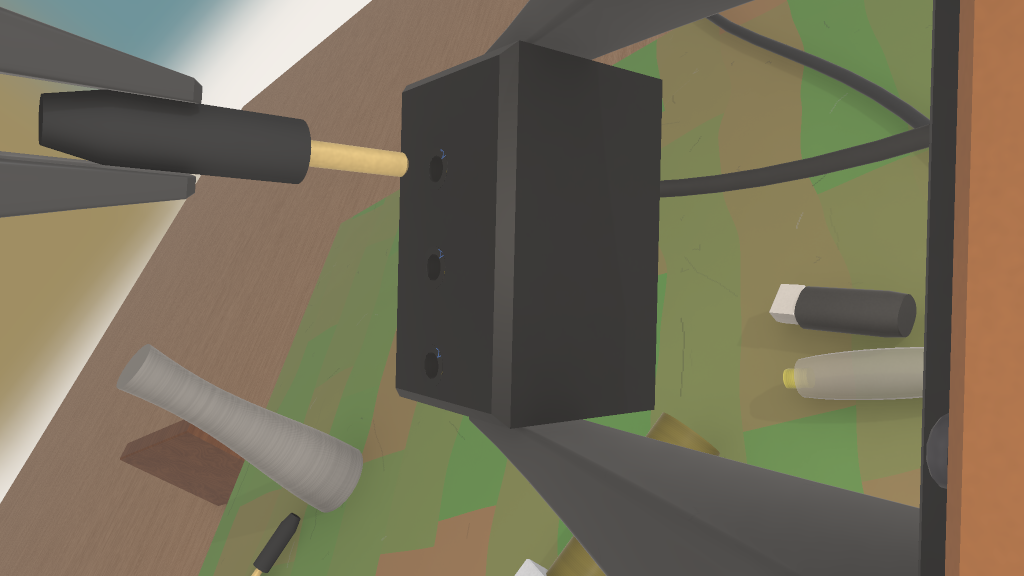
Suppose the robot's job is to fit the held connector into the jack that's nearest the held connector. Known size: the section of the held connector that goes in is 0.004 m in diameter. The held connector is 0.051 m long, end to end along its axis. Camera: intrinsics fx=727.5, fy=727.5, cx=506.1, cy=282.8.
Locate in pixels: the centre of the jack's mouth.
(435, 169)

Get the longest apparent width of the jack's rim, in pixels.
27

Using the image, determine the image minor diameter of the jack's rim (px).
14

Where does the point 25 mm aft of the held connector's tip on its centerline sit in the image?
(251, 146)

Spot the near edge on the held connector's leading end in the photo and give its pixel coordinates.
(408, 165)

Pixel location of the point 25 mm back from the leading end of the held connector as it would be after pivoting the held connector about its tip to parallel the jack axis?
(251, 145)

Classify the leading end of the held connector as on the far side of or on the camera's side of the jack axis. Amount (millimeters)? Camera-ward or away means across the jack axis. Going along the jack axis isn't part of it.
0.1 mm to the camera's side

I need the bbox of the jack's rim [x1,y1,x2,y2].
[429, 155, 443, 182]

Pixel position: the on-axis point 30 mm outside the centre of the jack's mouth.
(259, 146)

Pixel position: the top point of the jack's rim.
(437, 155)

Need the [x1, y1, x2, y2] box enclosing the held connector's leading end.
[400, 156, 408, 173]

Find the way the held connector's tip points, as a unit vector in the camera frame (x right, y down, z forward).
[0.80, 0.01, 0.60]

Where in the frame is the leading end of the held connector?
(404, 165)

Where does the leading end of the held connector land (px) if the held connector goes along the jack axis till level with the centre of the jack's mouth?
(436, 169)

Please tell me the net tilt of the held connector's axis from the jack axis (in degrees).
0
